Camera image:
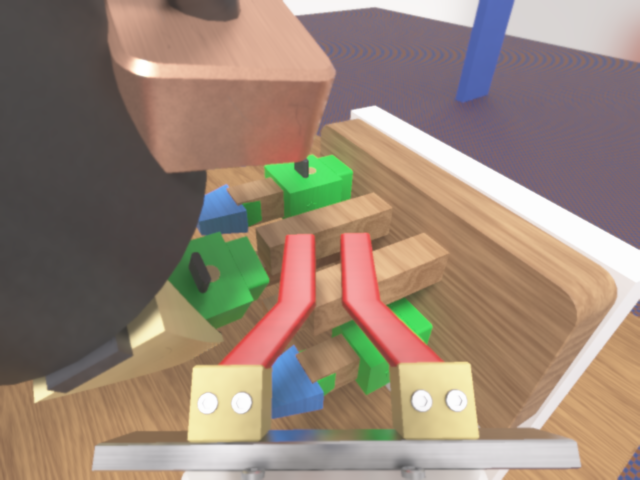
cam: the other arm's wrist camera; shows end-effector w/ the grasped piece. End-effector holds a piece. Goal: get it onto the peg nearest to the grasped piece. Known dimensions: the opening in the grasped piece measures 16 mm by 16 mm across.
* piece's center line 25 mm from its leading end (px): [194, 288]
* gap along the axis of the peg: 7.8 mm
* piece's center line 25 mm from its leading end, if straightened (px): [193, 288]
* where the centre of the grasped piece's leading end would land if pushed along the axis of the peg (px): [269, 263]
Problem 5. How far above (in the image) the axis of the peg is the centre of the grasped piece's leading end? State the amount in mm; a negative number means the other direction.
-5.5
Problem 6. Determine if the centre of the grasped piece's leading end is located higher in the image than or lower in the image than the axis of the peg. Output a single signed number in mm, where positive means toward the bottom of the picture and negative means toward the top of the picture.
+5.5
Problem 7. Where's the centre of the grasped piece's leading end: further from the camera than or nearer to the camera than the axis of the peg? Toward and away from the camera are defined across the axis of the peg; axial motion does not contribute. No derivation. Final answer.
nearer
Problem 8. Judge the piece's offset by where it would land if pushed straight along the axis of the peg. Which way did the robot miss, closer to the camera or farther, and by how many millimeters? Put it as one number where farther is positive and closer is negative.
-2.5 mm
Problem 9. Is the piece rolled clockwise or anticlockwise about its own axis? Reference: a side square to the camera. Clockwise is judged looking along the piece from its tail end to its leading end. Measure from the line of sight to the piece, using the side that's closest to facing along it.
anticlockwise
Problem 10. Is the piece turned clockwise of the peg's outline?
Yes.
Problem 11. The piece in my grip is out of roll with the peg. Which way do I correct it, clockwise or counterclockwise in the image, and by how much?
Counterclockwise, by 27.8°.
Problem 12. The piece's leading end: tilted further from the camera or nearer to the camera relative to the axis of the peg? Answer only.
further
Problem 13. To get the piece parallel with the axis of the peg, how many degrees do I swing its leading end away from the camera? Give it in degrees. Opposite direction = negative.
-8.3
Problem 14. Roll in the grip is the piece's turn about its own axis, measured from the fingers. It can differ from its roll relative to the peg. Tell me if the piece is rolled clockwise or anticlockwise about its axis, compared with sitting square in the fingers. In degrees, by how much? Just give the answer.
clockwise, 11.9°
